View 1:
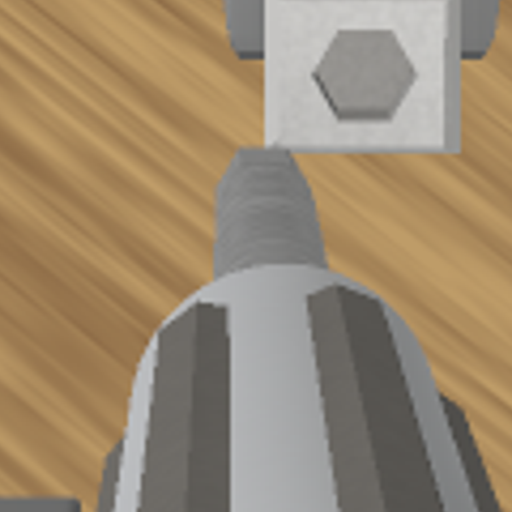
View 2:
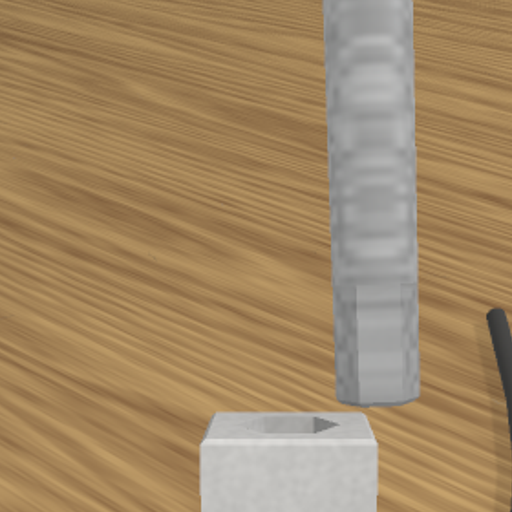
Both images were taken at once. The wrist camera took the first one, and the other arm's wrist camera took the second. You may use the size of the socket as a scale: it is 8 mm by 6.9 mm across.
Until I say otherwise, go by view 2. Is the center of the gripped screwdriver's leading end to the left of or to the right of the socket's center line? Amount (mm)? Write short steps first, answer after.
Tip at (378, 402), socket at (288, 424)
Gap along the axis ≈ 0.3 mm
Pushed straight in, it lands at (378, 405)
Its miss has a component of 88.8 px to the right
Scale that way ≈ 12.31 px/mm
Offset = 88.8 / 12.31 = 7.2 mm
Final answer: 7.2 mm right
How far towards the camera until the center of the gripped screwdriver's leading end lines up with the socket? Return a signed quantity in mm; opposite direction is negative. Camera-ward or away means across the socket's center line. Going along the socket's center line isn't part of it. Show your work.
Tip at (378, 402), socket at (288, 424)
Gap along the axis ≈ 0.3 mm
Pushed straight in, it lands at (378, 405)
Its miss has a component of 19.2 px further from the camera
Scale that way ≈ 2.18 px/mm
Offset = 19.2 / 2.18 = 8.8 mm
Final answer: 8.8
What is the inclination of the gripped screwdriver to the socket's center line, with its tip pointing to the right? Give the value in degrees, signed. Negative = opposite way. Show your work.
Tip at (378, 402)
20 mm back along its center line: (371, 160)
If it were straight, that would be at (382, 159)
The difference has a component of 10.5 px to the left
At about 12.29 px/mm, that's 10.5 / 12.29 = 0.9 mm
Its tail end leans asin(0.9 / 20) = 3° that way, so its tip points to the right
Final answer: 3
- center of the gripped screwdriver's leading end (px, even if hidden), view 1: (263, 186)
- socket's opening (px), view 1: (364, 75)
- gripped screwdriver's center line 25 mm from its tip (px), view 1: (269, 252)
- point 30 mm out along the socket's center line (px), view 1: (373, 119)
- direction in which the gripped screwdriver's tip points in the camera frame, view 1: [-0.04, -0.10, 0.99]
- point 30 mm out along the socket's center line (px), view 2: (288, 10)
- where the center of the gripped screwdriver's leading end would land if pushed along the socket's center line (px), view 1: (263, 186)
